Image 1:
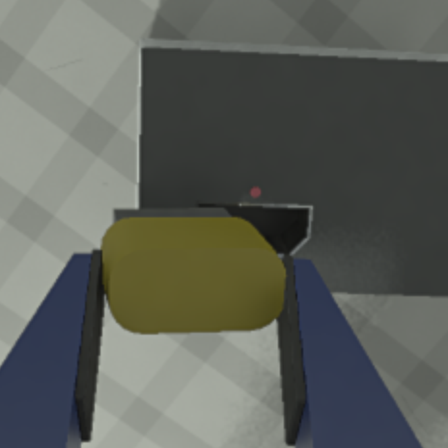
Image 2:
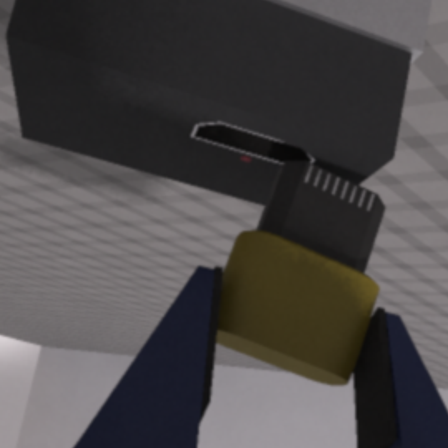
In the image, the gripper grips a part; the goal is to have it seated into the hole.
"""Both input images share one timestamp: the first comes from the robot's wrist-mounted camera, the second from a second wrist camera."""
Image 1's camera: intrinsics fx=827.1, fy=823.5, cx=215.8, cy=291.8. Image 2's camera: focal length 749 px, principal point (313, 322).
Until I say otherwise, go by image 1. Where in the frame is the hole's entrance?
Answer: (253, 229)

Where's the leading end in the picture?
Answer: (168, 230)

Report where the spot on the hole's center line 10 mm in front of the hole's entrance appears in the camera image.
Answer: (257, 241)

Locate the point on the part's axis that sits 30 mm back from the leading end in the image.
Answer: (193, 279)

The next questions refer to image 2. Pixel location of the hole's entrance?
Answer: (255, 144)

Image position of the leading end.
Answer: (335, 185)

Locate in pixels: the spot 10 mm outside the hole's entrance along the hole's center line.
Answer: (244, 195)

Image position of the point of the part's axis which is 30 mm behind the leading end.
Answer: (285, 329)

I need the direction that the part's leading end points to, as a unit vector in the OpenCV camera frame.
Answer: [0.31, -0.92, 0.24]

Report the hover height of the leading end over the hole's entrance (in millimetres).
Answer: 3.2 mm

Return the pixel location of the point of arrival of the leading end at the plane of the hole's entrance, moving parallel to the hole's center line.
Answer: (338, 169)

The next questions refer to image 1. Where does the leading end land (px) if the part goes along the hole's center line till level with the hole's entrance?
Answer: (168, 227)

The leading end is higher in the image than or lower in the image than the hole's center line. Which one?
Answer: higher

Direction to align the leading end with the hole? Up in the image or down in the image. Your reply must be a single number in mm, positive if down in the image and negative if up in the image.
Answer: 0.7

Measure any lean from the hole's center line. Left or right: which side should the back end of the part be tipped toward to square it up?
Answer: Left

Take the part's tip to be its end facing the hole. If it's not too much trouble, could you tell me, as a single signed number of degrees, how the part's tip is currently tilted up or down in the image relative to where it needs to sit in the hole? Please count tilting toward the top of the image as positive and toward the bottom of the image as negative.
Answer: +2.4°

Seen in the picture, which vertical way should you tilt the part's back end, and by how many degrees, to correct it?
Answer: Up, 2.4°

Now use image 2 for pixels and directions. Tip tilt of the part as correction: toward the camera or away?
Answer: As correction, the tip should be tilted 3.9° toward the camera.

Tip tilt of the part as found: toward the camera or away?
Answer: As found, the tip is tilted 3.9° away from the camera.
